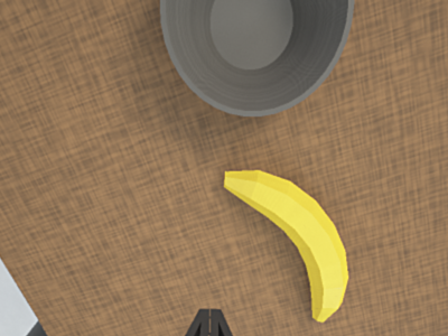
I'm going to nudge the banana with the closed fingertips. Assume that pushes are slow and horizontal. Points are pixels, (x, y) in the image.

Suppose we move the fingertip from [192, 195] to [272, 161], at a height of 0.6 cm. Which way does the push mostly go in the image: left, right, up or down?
right

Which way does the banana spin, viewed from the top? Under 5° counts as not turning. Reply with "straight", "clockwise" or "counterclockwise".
clockwise
